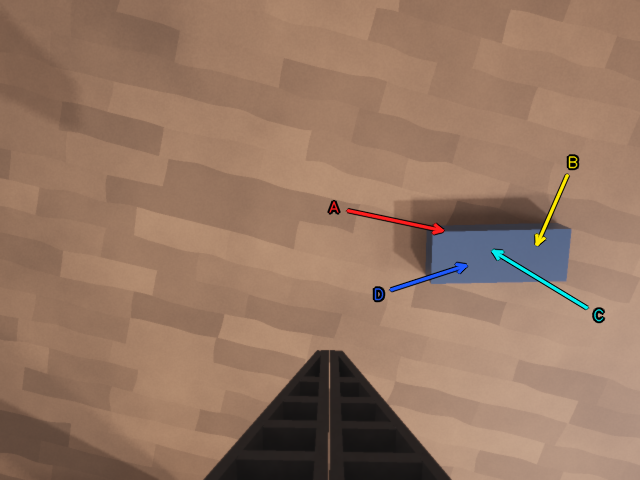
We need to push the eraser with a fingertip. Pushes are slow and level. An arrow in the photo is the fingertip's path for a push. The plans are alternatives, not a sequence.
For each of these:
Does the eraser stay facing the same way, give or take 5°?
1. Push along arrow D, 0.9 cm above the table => Yes
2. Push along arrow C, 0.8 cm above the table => No
